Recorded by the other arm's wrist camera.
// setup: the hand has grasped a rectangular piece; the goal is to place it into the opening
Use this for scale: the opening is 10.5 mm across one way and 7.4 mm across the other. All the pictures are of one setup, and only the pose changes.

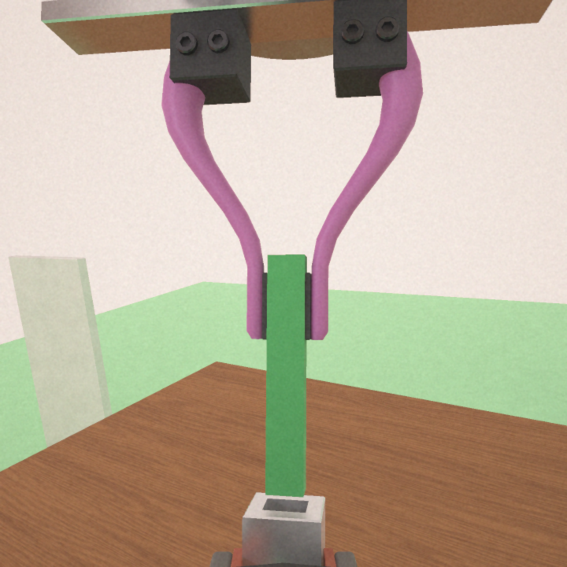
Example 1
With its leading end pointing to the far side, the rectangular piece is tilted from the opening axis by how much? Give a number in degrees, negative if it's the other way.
0
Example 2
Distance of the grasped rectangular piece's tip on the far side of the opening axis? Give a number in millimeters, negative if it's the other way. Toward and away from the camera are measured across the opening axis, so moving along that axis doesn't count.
0.0
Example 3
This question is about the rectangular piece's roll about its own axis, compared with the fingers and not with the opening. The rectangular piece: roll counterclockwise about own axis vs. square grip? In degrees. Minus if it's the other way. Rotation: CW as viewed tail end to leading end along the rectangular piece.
0
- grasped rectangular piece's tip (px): (286, 491)

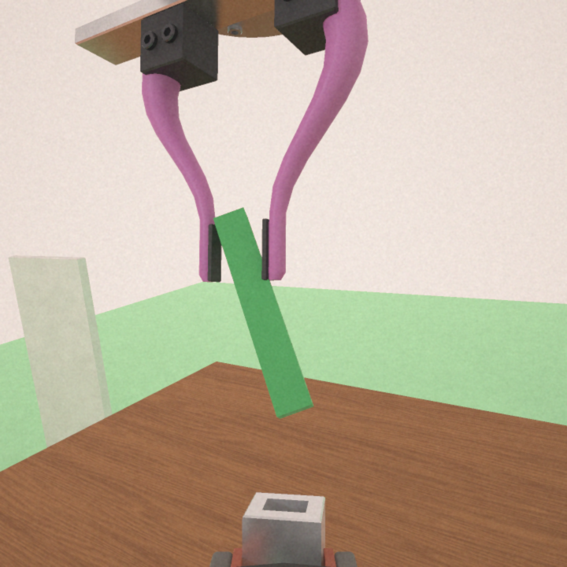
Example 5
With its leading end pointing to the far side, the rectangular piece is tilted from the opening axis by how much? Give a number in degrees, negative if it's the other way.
-19
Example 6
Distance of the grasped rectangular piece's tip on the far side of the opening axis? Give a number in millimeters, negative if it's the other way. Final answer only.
+1.2
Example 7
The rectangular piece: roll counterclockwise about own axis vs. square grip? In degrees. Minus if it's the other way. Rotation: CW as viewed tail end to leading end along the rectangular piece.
+25
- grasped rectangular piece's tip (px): (295, 411)

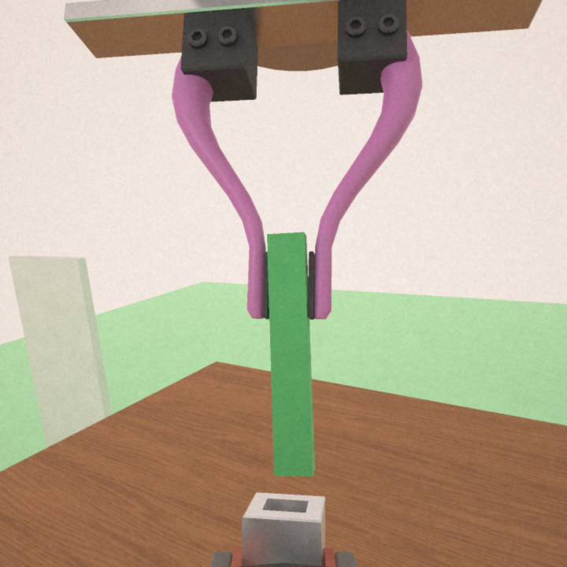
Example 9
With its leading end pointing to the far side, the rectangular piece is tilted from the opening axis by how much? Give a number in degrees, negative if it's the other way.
-1
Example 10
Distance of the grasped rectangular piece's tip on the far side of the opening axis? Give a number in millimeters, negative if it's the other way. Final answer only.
-1.5
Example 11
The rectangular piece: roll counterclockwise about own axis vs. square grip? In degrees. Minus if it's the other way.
0
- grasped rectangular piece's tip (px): (294, 472)

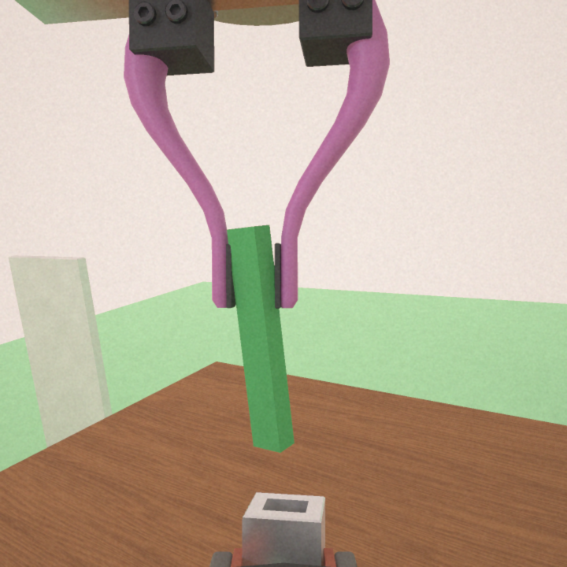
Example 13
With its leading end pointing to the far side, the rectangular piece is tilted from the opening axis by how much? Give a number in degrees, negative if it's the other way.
+9
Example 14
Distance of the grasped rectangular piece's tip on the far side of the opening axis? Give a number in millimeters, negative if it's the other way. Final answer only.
+10.2
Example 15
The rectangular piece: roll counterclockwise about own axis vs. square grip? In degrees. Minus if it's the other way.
-30
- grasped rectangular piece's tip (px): (273, 444)

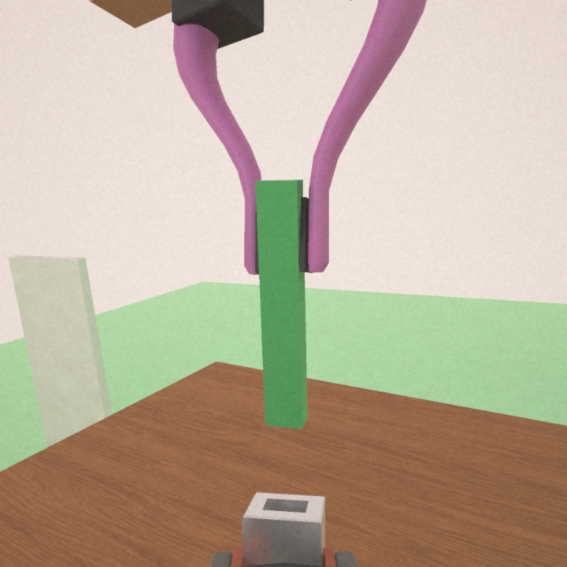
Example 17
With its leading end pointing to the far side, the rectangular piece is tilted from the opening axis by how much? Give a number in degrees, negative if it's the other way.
+16
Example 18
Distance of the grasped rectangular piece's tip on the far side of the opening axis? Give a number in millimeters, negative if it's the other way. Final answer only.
-0.4
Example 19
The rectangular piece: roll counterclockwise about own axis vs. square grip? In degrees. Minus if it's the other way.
+17
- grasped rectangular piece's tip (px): (286, 421)

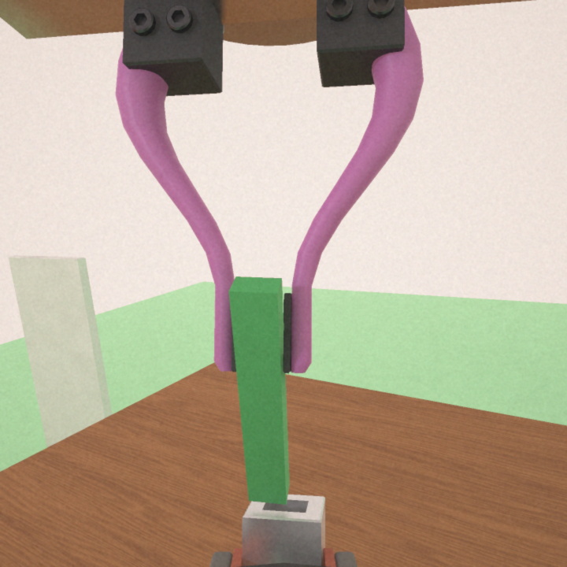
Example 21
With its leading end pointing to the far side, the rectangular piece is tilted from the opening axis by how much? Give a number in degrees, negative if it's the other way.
+31
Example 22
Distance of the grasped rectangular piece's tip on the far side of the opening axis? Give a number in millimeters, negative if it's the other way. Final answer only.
+0.5
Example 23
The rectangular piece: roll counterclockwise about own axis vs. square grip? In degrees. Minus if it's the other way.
-1
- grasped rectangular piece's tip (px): (269, 492)

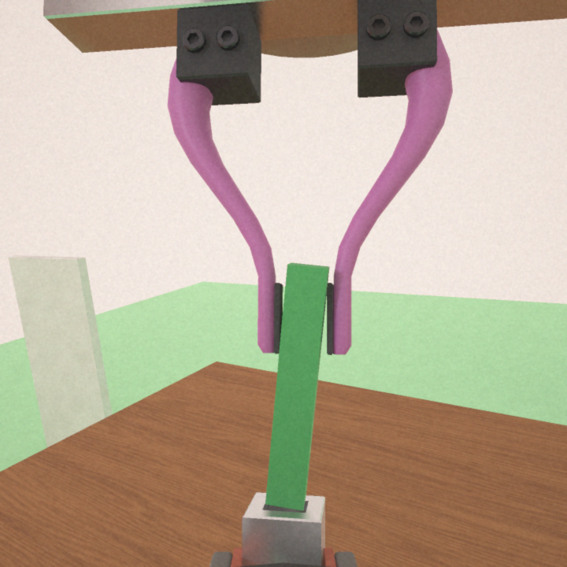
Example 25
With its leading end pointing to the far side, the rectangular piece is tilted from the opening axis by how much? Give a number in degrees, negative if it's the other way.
+10
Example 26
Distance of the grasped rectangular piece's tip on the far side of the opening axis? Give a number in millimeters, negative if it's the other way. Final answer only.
0.0
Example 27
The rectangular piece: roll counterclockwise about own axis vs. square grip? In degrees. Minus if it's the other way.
-1
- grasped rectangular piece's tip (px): (285, 500)

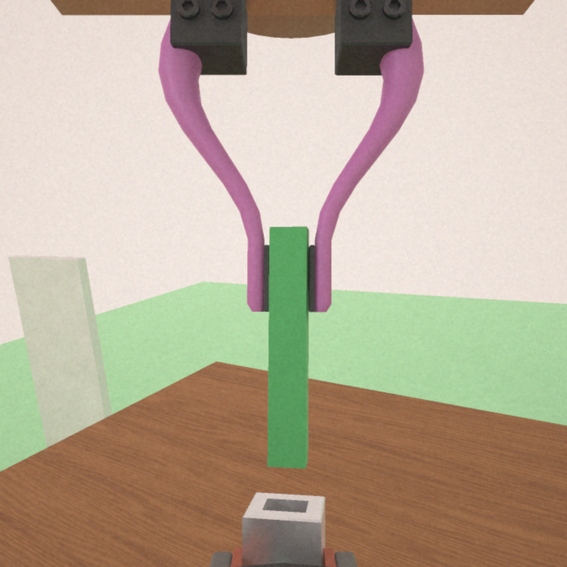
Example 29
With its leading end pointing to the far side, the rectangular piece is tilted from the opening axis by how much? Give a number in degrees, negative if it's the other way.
0
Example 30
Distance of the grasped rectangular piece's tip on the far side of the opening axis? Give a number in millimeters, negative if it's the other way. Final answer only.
-0.4
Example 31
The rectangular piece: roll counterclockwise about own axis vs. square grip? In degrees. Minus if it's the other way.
-7
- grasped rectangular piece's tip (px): (288, 463)
